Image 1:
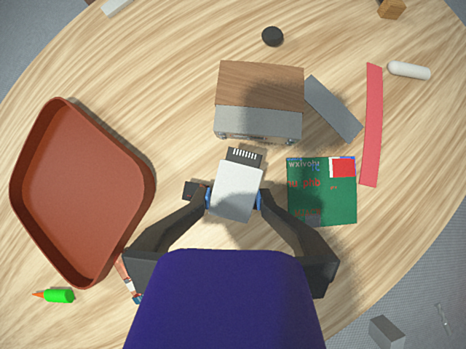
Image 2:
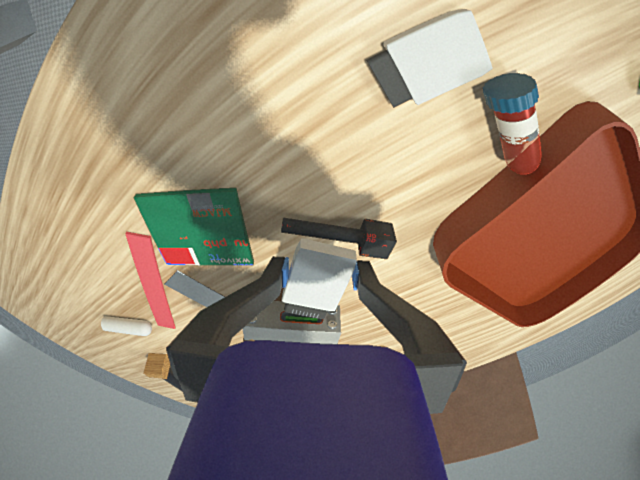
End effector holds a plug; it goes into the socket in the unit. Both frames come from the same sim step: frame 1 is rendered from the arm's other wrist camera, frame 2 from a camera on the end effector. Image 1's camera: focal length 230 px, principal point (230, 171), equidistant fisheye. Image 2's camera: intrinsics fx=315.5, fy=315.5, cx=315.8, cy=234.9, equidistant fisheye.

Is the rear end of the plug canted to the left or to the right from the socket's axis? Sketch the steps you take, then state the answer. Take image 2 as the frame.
Tip at (304, 312)
30 mm back along its center line: (318, 276)
If it were straight, that would be at (308, 281)
The difference has a component of 8.9 px to the right
At about 1.97 px/mm, that's 8.9 / 1.97 = 4.5 mm
Its rear end leans asin(4.5 / 30) = 9° that way, so its tip points to the left
So: Right
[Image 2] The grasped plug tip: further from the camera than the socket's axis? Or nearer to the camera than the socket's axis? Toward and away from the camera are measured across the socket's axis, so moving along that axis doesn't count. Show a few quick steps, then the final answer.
Image 2: tip at (304, 312), socket at (301, 317)
Image 1: tip at (245, 150), socket at (248, 137)
Let g be the gap along the axis, d the offset away from image 2's camera, and s the offset to the right in image 2
s ≈ 1.3 mm
In image 2 it looks 3.3 mm out along the axis: 0.5 g + 0.86 d - 0.01 s = 3.3
In image 1 it looks 9.4 mm out along the axis: 0.98 g + 0.22 d - 0.02 s = 9.4
Solving: g = 10.1 mm, d = -2.0 mm
So: Nearer
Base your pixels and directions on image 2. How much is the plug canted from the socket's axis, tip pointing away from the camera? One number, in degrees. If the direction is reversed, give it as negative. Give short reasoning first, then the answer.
Tip at (304, 312)
30 mm back along its center line: (318, 276)
If it were straight, that would be at (308, 281)
The difference has a component of 7.6 px further from the camera
At about 1.56 px/mm, that's 7.6 / 1.56 = 4.9 mm
Its rear end leans asin(4.9 / 30) = 9° that way, so its tip points nearer to the camera
So: -9
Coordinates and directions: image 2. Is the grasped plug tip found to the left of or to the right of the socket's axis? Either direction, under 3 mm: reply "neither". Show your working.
Tip at (304, 312), socket at (301, 317)
Gap along the axis ≈ 10.1 mm
Pushed straight in, it lands at (303, 321)
Its miss has a component of 2.1 px to the right
Scale that way ≈ 1.66 px/mm
Offset = 2.1 / 1.66 = 1.3 mm
So: neither
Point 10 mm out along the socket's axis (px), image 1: (247, 151)
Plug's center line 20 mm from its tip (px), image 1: (238, 178)
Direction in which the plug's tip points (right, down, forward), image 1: [0.25, -0.96, -0.09]
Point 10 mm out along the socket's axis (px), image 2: (302, 309)
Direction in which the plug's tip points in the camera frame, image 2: [-0.26, 0.78, 0.57]
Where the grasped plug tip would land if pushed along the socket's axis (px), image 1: (247, 136)
